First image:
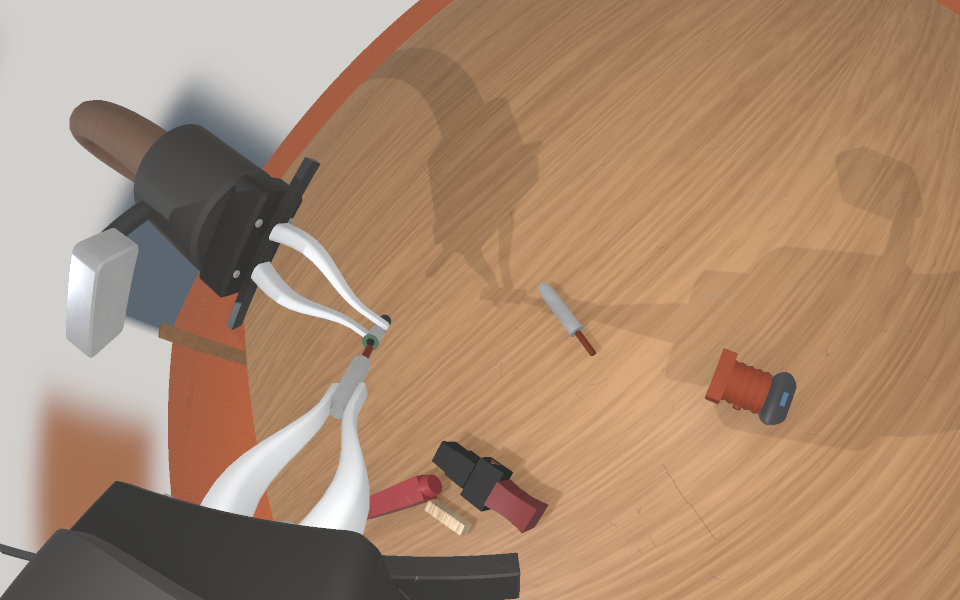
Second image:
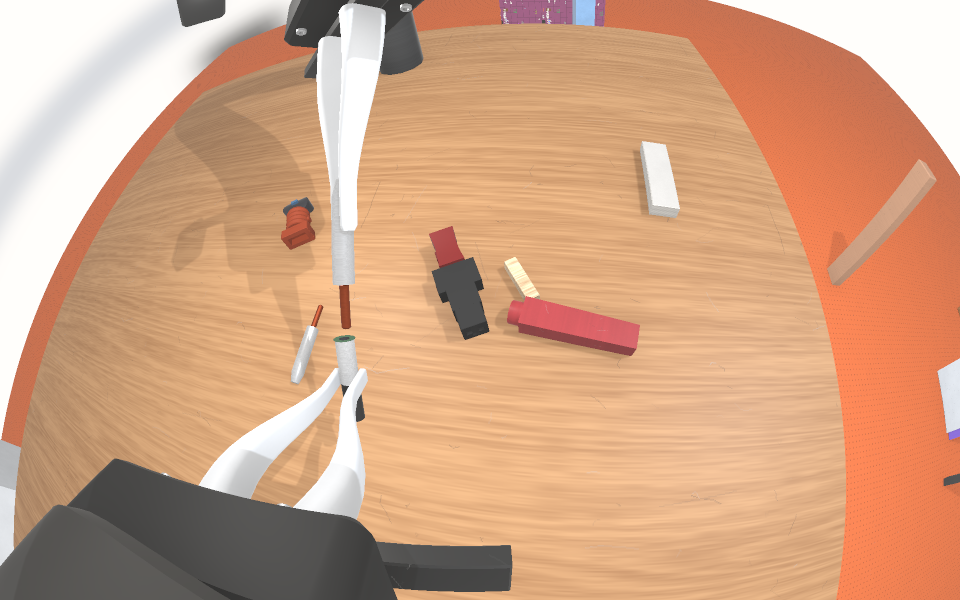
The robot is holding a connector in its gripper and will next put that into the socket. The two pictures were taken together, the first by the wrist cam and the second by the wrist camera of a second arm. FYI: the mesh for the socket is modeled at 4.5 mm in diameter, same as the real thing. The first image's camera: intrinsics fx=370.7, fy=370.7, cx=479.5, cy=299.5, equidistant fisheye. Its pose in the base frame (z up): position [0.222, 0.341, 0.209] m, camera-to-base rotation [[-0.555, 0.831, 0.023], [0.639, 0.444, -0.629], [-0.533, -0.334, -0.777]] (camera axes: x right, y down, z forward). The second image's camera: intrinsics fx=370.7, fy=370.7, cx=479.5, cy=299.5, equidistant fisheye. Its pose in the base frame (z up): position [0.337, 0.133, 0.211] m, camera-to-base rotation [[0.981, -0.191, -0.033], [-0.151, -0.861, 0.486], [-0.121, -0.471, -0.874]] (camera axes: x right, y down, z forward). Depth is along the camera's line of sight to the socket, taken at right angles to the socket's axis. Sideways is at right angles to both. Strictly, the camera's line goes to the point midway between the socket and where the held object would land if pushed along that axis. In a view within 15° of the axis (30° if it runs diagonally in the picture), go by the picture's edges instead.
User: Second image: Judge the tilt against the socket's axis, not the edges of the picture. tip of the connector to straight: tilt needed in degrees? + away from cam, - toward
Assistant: +2°

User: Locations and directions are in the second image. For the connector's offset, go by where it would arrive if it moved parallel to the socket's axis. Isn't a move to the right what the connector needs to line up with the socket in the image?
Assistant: No

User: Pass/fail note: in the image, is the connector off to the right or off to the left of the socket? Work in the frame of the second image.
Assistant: Off to the right

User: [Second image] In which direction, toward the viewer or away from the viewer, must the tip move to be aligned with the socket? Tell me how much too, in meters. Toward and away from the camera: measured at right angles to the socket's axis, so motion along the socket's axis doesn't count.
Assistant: Toward, 0.0008 m

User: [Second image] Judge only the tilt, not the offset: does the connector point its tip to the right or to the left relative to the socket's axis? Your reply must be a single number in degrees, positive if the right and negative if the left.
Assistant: -2

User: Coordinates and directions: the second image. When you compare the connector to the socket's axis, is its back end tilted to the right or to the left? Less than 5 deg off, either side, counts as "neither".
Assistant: neither
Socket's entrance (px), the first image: (370, 342)
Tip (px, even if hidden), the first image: (369, 347)
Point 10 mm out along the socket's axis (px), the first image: (365, 349)
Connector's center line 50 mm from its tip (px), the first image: (343, 400)
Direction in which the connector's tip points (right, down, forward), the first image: [-0.05, -0.30, 0.95]
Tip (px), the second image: (346, 328)
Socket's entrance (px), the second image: (344, 338)
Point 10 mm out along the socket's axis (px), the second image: (341, 314)
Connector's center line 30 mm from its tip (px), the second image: (342, 253)
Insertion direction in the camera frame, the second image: [0.02, 0.98, 0.21]
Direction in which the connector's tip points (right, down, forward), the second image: [-0.01, 0.99, 0.17]
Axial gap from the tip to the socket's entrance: 0.0039 m
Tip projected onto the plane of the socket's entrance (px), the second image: (347, 337)
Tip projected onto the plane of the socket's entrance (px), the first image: (371, 344)

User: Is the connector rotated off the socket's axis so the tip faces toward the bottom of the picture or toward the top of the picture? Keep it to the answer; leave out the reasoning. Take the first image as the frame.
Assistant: Up
